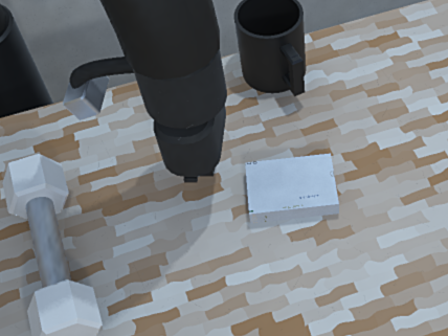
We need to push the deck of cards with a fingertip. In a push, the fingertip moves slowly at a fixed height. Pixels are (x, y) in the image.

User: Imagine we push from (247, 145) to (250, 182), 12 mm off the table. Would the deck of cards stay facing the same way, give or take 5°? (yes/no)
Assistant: no
